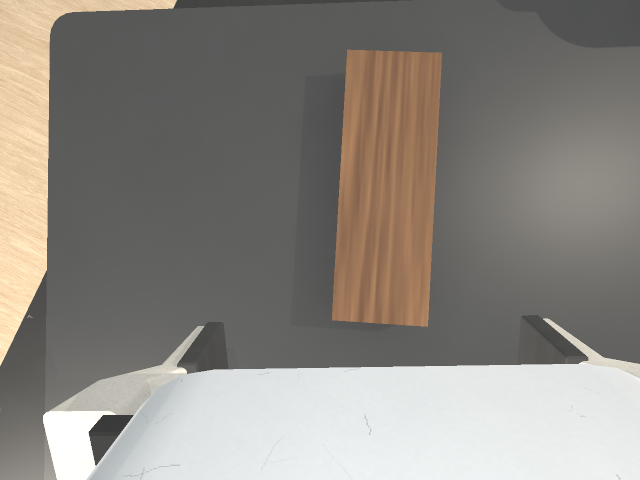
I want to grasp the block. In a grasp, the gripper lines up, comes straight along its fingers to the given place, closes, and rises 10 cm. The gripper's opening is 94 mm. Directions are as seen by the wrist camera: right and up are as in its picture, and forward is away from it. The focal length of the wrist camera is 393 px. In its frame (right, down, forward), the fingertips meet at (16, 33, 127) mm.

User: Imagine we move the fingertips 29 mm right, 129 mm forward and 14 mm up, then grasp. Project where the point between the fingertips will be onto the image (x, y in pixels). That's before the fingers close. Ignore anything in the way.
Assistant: (389, 269)

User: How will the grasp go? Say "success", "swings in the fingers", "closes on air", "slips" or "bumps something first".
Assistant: success
